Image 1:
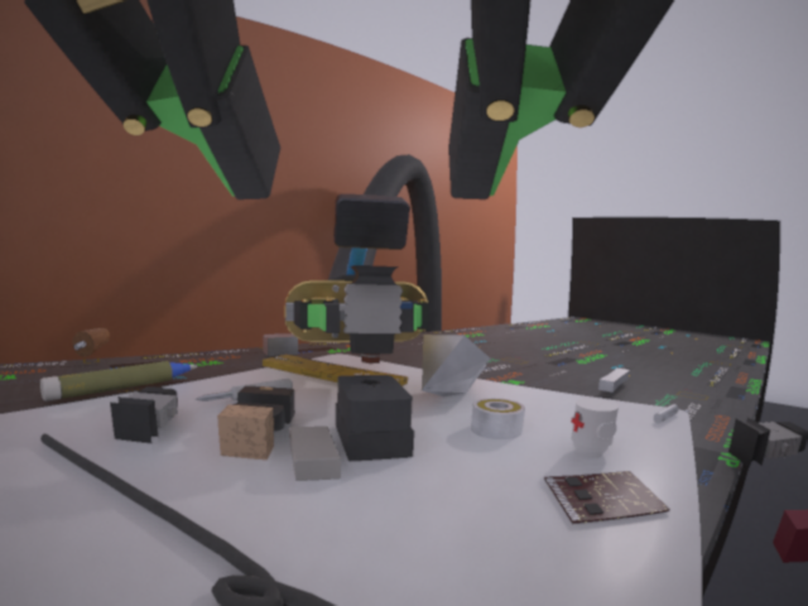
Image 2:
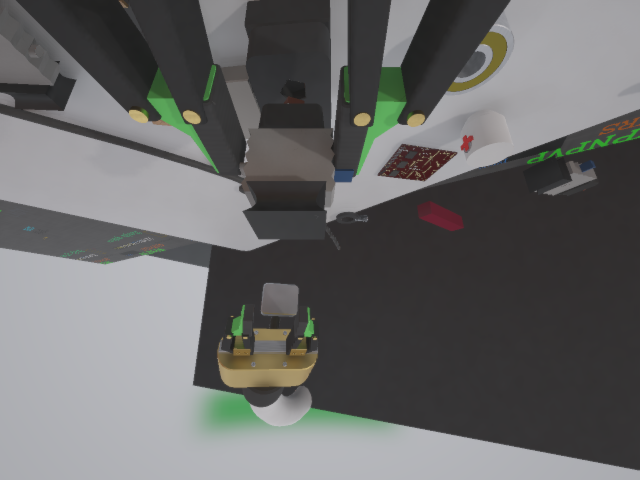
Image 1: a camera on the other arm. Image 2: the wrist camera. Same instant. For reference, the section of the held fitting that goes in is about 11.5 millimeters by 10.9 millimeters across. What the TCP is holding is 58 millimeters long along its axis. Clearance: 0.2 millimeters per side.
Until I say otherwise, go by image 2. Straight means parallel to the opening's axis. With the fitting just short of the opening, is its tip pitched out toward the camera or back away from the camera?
Back away from the camera
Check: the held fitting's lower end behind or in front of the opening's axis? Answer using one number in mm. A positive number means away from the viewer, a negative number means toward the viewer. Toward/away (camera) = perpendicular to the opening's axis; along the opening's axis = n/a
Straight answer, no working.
-2.2
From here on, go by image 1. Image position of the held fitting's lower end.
[371, 362]
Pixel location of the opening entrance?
[370, 382]
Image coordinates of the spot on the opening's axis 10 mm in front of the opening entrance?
[371, 366]
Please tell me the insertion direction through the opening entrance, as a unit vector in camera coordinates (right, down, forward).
[-0.04, 1.00, 0.08]
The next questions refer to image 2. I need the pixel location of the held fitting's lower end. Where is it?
[293, 107]
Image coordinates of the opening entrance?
[294, 91]
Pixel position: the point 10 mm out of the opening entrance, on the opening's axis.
[293, 108]
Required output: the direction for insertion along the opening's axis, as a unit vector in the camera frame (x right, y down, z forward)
[0.00, -0.95, 0.32]
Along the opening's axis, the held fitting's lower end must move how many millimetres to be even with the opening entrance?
11.7 mm
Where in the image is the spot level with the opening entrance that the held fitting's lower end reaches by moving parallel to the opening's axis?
[294, 87]
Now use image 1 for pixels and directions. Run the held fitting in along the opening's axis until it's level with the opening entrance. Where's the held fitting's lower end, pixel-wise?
[370, 381]
